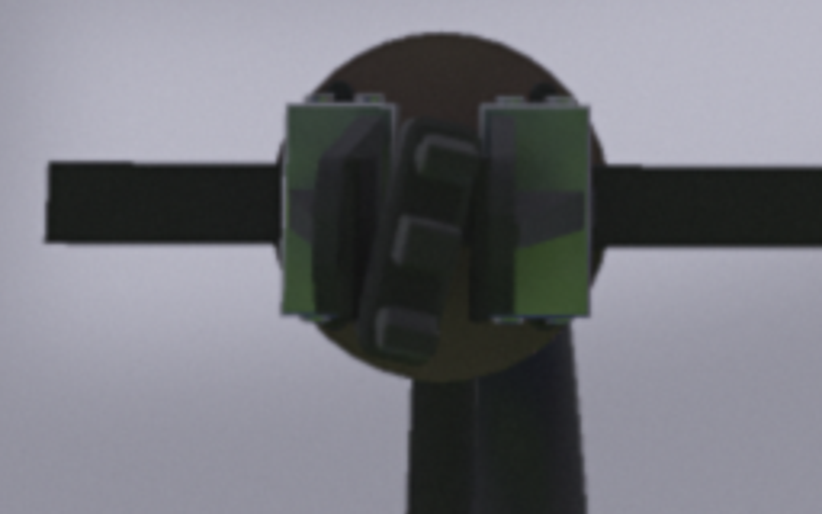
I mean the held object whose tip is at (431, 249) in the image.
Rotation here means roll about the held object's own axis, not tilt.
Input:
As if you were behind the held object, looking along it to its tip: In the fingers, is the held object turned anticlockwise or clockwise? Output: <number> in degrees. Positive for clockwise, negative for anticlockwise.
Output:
-13

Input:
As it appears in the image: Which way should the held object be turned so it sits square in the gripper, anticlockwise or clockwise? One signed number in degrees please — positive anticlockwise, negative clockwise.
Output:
13
